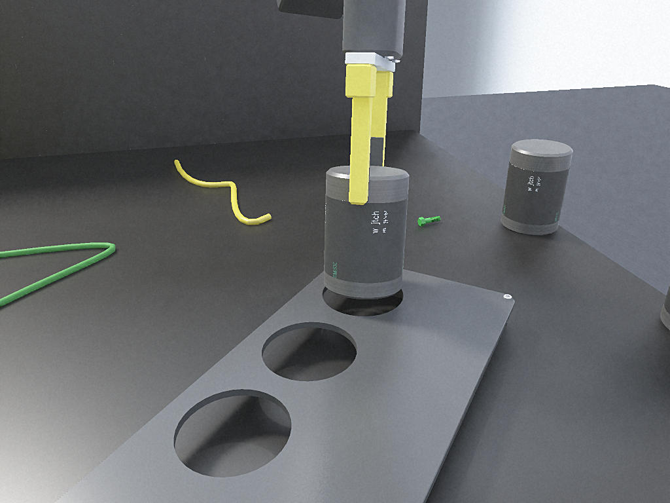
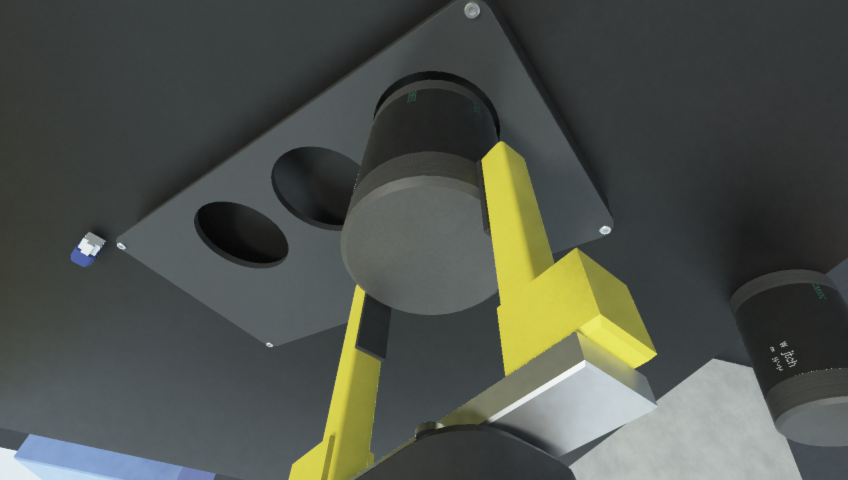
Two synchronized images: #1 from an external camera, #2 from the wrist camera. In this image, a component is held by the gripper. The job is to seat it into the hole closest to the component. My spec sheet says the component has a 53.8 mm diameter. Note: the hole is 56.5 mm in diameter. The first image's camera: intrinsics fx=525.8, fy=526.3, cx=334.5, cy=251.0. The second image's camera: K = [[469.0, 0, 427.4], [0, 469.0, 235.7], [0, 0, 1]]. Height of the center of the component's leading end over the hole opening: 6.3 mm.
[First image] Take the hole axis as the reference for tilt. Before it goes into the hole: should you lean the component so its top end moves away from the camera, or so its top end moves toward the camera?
toward
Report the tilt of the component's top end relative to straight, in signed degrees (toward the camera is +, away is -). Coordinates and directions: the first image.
-10.3°
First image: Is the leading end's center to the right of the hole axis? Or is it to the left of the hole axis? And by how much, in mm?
Left, 0.1 mm
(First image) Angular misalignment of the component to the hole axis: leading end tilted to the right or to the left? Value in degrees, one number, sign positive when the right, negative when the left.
-1.6
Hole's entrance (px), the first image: [362, 293]
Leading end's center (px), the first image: [362, 285]
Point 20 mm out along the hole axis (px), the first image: [363, 268]
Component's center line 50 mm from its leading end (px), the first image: [365, 215]
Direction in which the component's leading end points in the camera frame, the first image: [-0.03, 0.96, 0.29]
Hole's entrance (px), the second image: [435, 131]
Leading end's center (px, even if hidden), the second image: [433, 139]
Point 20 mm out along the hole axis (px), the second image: [429, 158]
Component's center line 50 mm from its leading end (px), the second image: [431, 203]
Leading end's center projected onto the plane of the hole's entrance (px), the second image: [435, 131]
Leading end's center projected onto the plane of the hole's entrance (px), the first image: [362, 293]
